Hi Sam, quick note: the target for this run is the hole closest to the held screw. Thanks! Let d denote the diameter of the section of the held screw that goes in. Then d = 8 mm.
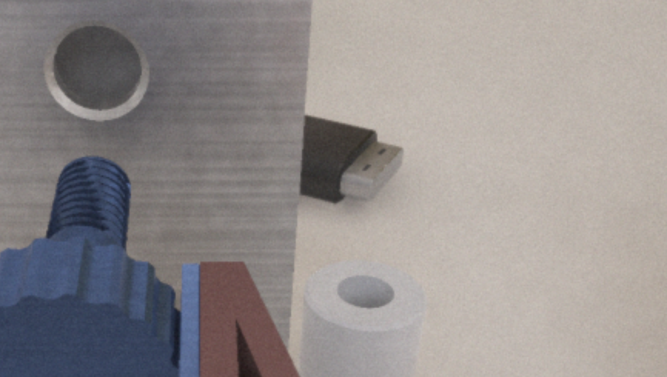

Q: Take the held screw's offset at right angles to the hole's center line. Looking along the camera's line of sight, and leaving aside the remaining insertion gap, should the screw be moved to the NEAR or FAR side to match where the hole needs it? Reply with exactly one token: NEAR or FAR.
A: NEAR
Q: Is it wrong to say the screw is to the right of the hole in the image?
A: No
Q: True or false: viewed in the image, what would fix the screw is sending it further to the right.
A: False
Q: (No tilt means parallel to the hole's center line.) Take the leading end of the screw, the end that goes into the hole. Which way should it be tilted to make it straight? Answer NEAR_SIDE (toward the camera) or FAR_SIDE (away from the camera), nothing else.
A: FAR_SIDE
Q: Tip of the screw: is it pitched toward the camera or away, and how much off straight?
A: Toward, 8°
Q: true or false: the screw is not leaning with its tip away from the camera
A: true
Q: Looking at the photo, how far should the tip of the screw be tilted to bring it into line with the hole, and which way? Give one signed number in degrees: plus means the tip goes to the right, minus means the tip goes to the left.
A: 2°
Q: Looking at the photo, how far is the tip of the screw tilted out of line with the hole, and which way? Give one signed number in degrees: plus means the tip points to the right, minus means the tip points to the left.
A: -2°
